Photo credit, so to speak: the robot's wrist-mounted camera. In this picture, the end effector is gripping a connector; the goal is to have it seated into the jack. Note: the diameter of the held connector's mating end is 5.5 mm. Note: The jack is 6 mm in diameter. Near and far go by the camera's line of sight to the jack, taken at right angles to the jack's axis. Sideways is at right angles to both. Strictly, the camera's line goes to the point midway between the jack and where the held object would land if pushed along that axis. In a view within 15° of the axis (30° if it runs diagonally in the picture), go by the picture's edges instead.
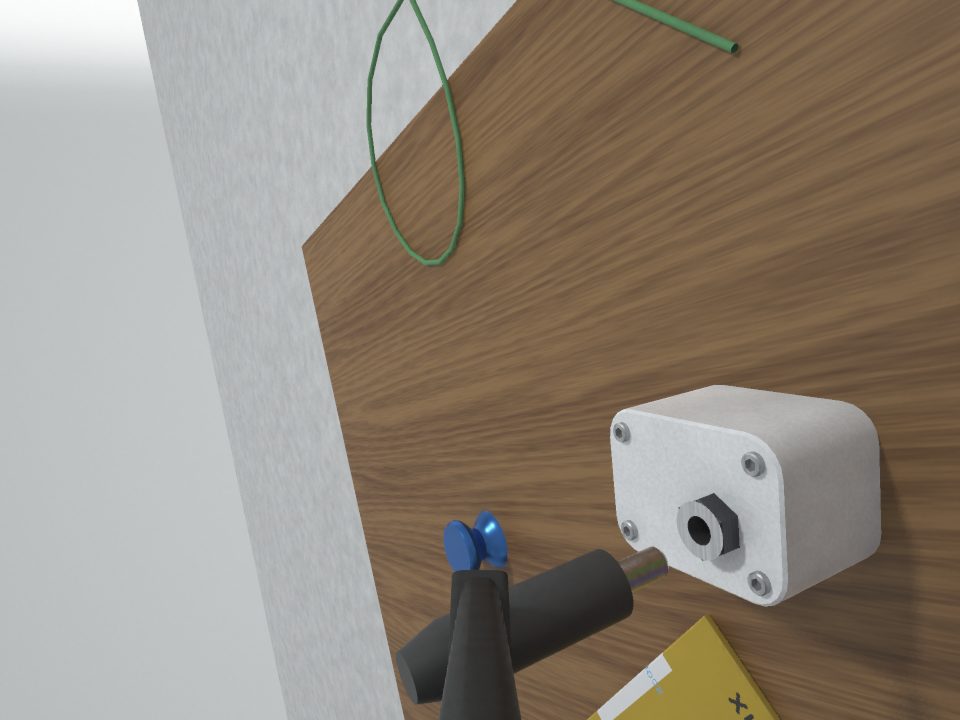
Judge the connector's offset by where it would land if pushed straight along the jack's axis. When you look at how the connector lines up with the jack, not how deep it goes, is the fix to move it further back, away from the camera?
Yes

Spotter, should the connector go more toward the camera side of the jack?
No

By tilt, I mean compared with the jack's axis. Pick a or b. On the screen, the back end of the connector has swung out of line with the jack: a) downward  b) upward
a

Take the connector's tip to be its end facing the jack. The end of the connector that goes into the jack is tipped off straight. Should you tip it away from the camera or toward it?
away
